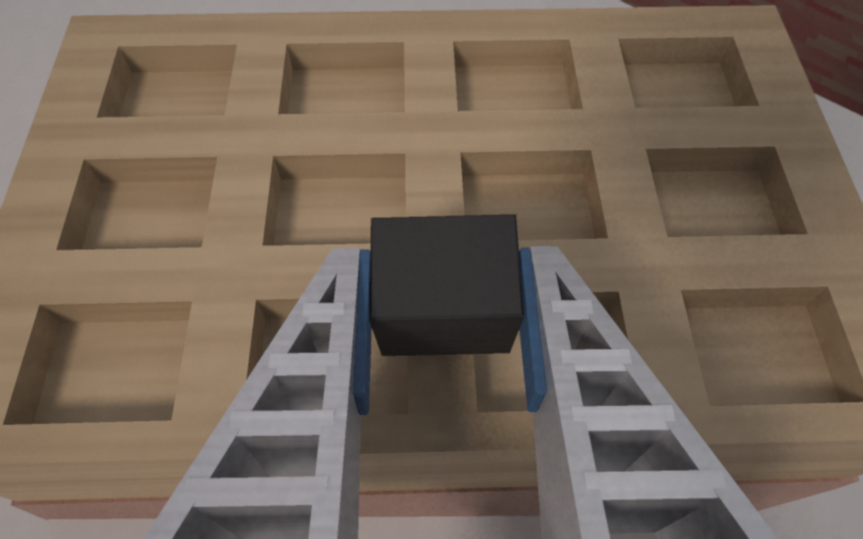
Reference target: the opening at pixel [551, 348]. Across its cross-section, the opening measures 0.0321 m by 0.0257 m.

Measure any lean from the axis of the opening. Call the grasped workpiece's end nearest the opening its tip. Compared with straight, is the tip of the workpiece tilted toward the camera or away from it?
The tip is tilted 8° away from the camera.
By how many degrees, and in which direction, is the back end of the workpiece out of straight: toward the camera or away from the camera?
8°, toward the camera
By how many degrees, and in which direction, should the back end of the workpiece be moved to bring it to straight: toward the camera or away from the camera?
8°, away from the camera
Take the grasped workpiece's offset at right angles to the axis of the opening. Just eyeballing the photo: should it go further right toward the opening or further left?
It should go further right.
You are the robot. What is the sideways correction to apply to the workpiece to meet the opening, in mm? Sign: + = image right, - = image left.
+22.6 mm
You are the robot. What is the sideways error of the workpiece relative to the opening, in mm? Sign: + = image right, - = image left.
-22.6 mm
